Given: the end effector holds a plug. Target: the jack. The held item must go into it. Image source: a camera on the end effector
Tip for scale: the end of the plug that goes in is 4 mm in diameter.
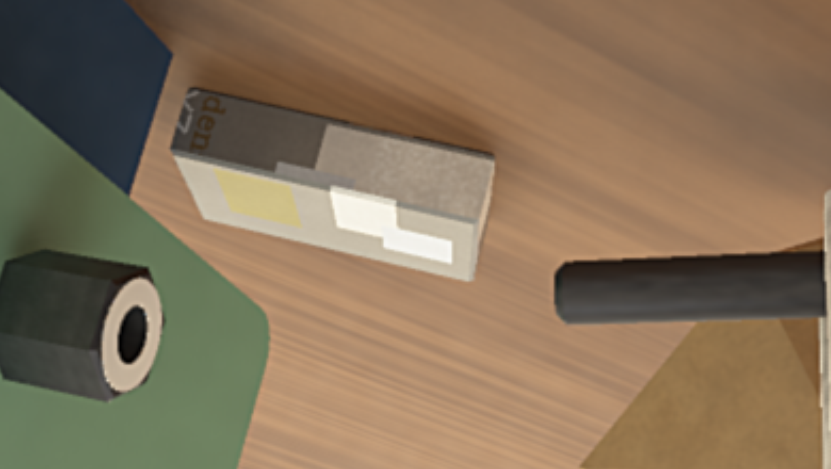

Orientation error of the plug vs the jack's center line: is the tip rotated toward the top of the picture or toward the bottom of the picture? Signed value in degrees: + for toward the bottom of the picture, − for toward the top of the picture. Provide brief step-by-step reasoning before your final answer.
Tip at [556, 293]
10 mm back along its center line: [724, 287]
If it were straight, that would be at [721, 320]
The difference has a component of 34.1 px toward the top of the picture
At about 16.79 px/mm, that's 34.1 / 16.79 = 2.0 mm
Its rear end leans asin(2.0 / 10) = 12° that way, so its tip points toward the bottom of the picture
So: 12

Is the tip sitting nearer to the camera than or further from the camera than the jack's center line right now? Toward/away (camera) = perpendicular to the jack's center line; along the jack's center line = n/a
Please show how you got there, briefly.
Tip at [556, 293], jack at [132, 334]
Gap along the axis ≈ 33.7 mm
Pushed straight in, it lands at [94, 218]
Its miss has a component of 57.7 px nearer to the camera
Scale that way ≈ 6.89 px/mm
Offset = 57.7 / 6.89 = 8.4 mm
So: nearer

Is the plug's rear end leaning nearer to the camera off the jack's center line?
no

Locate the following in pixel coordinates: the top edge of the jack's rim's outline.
[137, 305]

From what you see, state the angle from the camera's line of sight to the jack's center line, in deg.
61°

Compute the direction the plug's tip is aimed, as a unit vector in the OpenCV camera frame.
[-0.95, 0.03, 0.30]
